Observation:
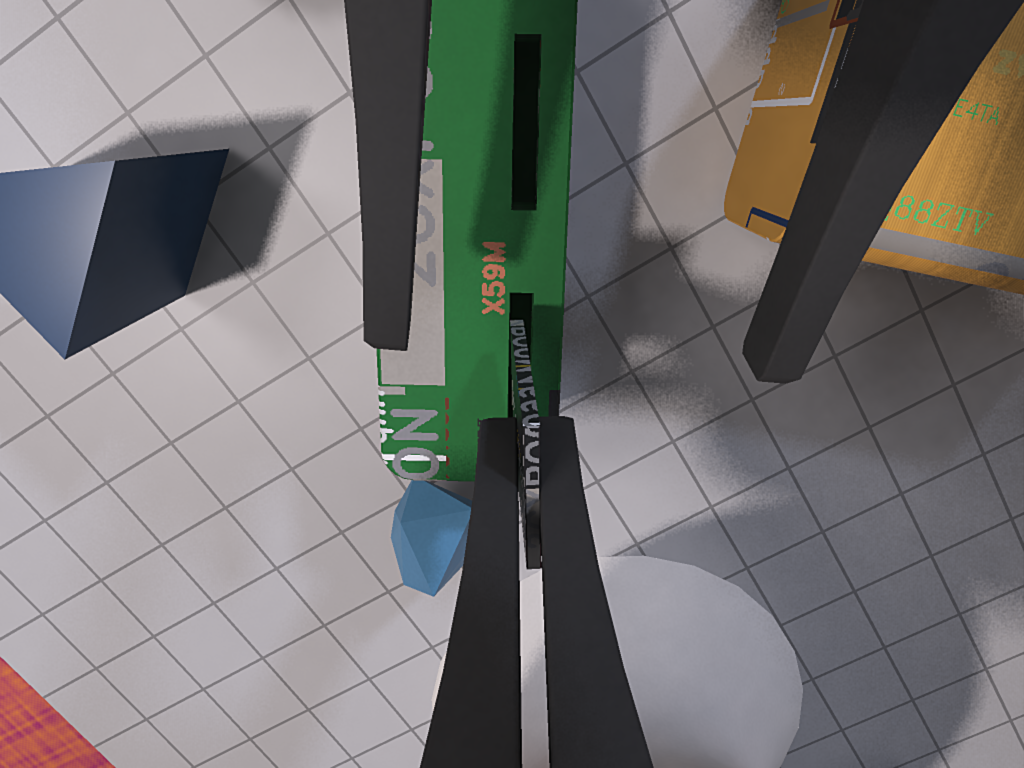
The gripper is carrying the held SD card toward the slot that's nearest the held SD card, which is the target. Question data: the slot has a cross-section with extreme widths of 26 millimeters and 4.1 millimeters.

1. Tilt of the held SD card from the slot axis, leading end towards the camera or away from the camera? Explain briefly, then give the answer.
If it were straight, the held SD card would be seen about 20° from end-on
It's seen about 30° from end-on
Its tail end leans 30 - 20 = 10° away from the camera, so its leading end points towards the camera
Final answer: towards
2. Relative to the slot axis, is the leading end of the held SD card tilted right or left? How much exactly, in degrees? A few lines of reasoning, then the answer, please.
Leading end at [518, 383]
30 mm back along its center line: [531, 493]
If it were straight, that would be at [517, 461]
The difference has a component of 13.9 px right
At about 7.5 px/mm, that's 13.9 / 7.5 = 1.9 mm
Its tail end leans asin(1.9 / 30) = 4° that way, so its leading end points left
Final answer: left, 4°
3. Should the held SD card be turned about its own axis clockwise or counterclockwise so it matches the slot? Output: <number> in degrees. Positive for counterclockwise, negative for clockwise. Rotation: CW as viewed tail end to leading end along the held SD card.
-3
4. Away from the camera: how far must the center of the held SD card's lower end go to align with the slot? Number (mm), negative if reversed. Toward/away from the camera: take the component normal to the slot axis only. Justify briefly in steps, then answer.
Leading end at [518, 383], slot at [520, 365]
Gap along the axis ≈ 4.4 mm
Pushed straight in, it lands at [518, 375]
Its miss has a component of 9.6 px away from the camera
Scale that way ≈ 5.38 px/mm
Offset = 9.6 / 5.38 = 1.8 mm
Final answer: -1.8
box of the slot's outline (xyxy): [507, 292, 534, 433]
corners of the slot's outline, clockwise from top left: [509, 292], [534, 293], [529, 433], [507, 433]
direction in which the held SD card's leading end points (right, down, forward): [-0.05, -0.49, 0.87]
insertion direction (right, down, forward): [0.01, -0.34, 0.94]
